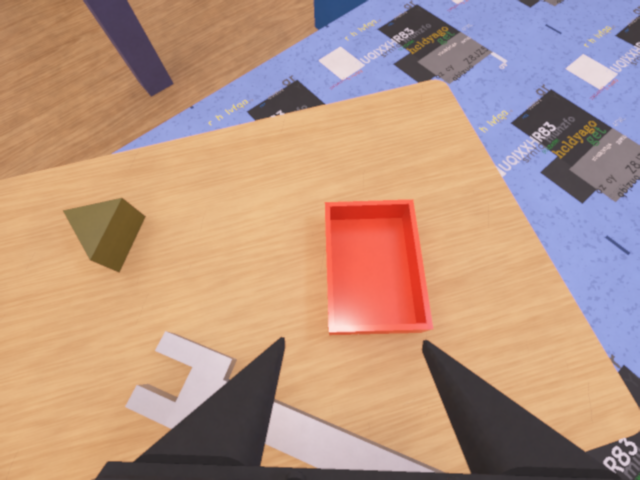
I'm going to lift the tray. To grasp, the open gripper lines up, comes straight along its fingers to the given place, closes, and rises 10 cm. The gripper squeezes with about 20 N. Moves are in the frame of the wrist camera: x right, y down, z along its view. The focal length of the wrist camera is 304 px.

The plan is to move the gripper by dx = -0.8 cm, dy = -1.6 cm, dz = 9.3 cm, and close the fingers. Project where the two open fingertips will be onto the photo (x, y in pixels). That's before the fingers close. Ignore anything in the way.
[289, 277] and [368, 278]

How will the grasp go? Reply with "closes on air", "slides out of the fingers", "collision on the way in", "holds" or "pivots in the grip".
closes on air

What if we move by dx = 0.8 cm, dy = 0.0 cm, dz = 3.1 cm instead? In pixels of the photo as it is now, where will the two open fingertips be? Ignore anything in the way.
[307, 322] and [417, 324]

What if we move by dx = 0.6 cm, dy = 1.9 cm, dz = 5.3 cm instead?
[304, 344] and [401, 346]

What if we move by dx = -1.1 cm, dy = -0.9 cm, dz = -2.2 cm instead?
[245, 337] and [410, 341]

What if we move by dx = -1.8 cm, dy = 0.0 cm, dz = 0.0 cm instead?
[243, 342] and [379, 345]
